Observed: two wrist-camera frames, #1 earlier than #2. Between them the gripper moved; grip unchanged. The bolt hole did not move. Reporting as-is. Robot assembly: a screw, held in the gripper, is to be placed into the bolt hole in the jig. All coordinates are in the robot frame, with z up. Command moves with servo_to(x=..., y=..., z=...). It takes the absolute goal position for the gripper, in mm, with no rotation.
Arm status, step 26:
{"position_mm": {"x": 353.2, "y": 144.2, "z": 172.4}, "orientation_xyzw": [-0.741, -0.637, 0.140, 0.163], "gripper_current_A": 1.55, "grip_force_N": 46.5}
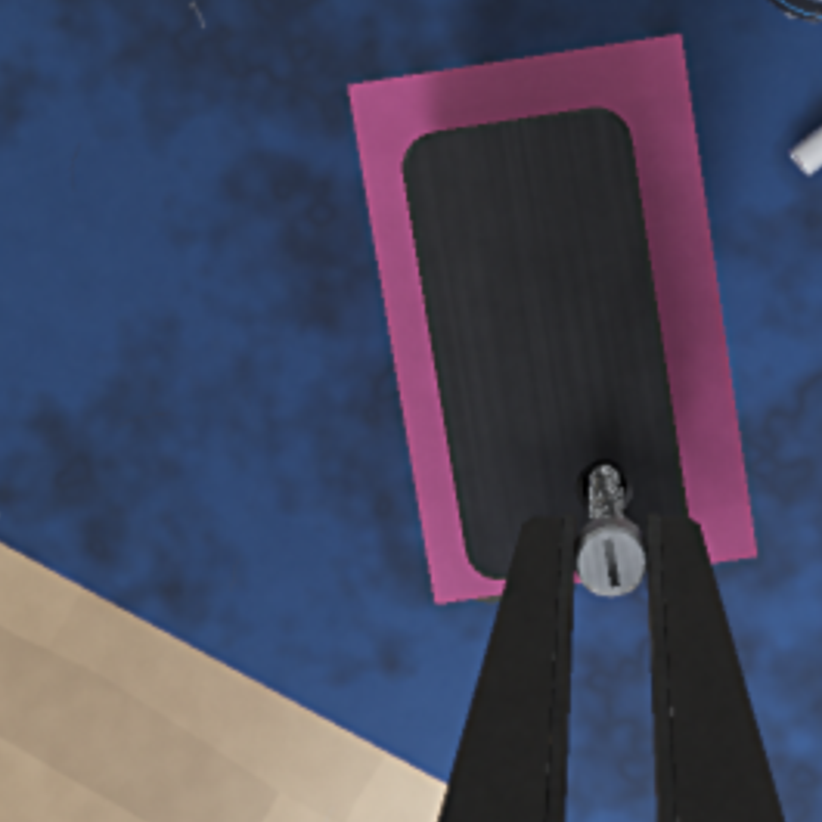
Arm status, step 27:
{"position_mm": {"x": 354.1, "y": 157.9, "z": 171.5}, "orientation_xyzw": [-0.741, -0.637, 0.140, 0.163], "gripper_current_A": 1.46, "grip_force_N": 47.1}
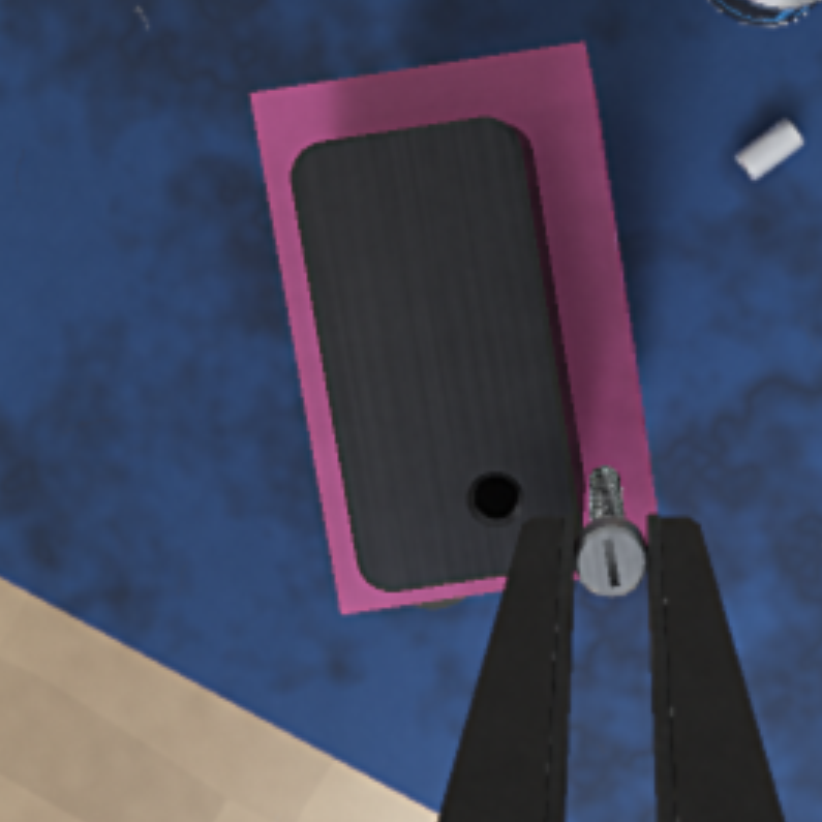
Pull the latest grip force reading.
47.1 N
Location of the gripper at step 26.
{"x": 353.2, "y": 144.2, "z": 172.4}
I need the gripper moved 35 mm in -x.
servo_to(x=319.1, y=157.9, z=171.5)
